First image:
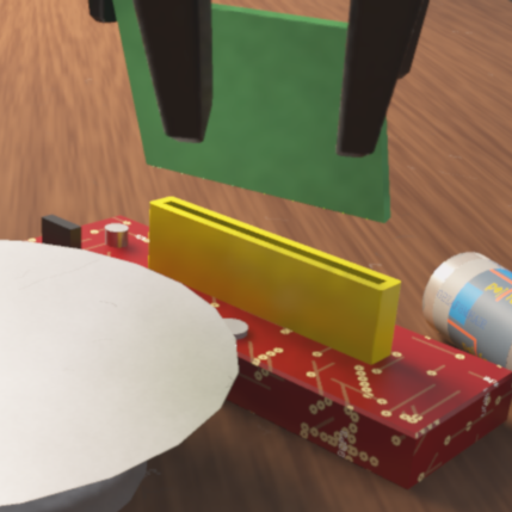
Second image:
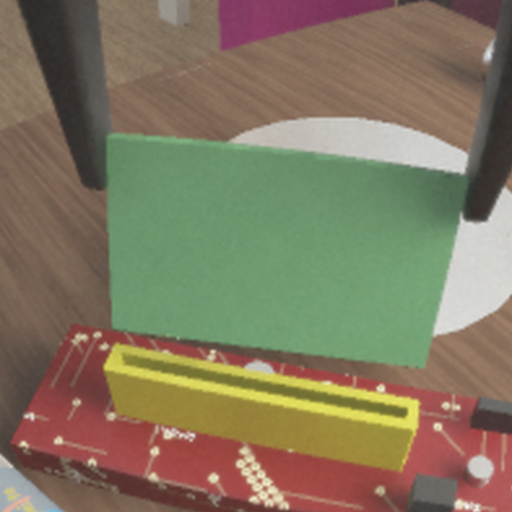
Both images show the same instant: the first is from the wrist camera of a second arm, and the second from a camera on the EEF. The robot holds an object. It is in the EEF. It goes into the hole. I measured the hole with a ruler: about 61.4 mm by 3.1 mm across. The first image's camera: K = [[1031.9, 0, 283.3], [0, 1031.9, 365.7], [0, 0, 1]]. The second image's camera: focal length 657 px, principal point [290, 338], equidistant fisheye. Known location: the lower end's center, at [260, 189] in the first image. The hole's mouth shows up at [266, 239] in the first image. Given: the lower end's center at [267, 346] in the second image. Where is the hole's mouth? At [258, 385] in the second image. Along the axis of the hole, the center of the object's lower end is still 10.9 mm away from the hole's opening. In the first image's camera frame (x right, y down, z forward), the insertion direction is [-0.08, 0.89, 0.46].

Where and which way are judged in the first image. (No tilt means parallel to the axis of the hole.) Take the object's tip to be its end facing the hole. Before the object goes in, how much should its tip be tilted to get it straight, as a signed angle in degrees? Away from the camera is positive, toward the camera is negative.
-12°
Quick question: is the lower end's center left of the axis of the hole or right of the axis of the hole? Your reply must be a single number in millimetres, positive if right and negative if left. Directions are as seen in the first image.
-2.1
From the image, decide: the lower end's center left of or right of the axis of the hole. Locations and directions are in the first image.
left
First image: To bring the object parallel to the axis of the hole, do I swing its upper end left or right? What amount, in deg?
10° right
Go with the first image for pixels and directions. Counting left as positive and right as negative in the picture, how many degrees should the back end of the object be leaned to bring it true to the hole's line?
-10°
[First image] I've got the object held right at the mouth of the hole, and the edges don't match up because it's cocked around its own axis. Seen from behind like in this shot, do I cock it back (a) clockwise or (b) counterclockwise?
a
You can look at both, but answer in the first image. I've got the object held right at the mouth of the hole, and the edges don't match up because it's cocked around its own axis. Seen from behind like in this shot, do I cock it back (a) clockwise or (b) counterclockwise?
a
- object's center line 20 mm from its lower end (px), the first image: [249, 101]
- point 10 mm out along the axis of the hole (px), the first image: [270, 194]
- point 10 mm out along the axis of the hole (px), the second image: [258, 353]
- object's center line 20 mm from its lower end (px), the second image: [276, 251]
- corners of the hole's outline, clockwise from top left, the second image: [120, 352], [408, 407], [406, 419], [115, 363]
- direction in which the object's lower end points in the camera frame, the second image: [-0.10, 0.83, 0.54]
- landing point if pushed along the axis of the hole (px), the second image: [266, 381]
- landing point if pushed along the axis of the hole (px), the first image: [257, 238]
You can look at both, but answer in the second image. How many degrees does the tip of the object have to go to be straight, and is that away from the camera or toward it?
15°, away from the camera
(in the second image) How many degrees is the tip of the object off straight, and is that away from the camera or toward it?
15°, toward the camera
